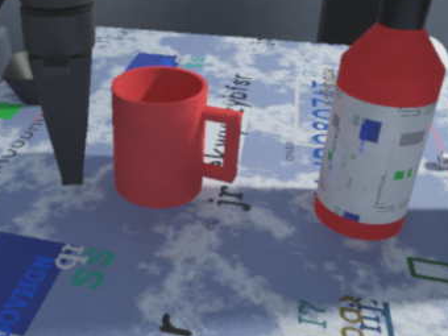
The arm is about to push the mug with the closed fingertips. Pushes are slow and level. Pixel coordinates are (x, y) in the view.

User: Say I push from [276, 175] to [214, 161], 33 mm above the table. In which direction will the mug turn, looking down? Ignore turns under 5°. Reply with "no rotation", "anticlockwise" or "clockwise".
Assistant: no rotation

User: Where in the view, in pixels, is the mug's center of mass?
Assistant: [165, 143]
